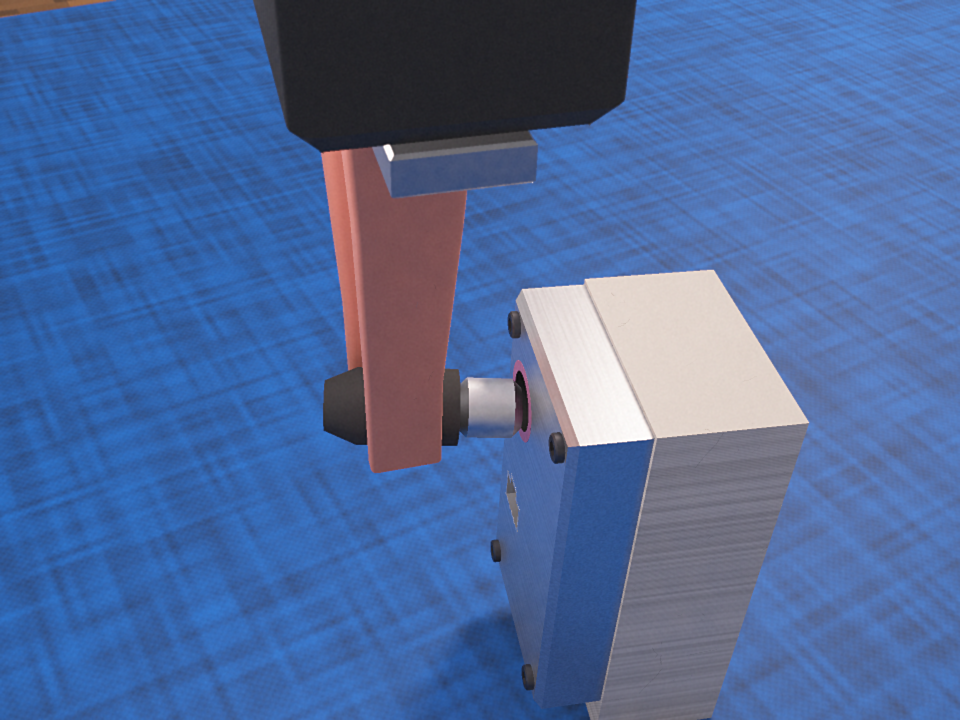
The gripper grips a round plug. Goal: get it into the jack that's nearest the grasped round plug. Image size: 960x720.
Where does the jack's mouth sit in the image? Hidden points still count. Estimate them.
[521, 401]
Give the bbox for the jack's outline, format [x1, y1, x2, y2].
[515, 370, 528, 432]
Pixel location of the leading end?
[520, 408]
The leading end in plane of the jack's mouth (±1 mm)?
Yes
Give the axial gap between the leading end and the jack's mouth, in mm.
0.7
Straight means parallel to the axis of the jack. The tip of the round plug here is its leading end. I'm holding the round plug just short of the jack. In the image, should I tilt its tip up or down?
Up
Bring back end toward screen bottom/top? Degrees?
Toward screen bottom, 6°
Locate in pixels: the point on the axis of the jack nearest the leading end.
[518, 401]
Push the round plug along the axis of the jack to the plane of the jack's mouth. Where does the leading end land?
[523, 408]
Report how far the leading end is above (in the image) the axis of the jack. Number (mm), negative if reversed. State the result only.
-1.5
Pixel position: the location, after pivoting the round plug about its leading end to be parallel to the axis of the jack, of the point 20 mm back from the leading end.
[431, 416]
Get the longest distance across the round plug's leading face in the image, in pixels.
41
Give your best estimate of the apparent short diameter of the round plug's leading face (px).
6
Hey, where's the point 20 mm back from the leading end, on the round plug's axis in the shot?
[430, 407]
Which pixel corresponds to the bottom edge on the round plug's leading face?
[519, 429]
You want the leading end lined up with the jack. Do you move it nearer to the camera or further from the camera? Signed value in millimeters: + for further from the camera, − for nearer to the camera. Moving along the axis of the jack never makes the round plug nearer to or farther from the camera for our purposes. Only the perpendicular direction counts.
0.9
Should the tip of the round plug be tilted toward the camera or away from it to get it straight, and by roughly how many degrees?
Away from the camera, 4°
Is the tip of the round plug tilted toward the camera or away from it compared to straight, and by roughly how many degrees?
Toward the camera, 4°
